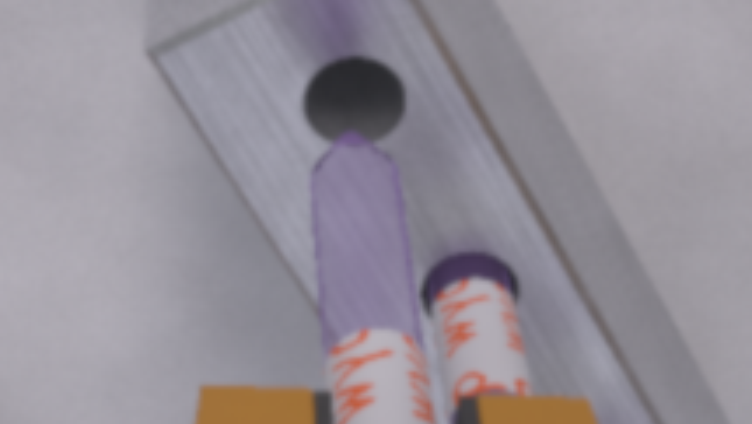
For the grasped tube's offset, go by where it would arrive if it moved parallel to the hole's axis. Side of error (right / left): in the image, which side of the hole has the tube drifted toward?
Left
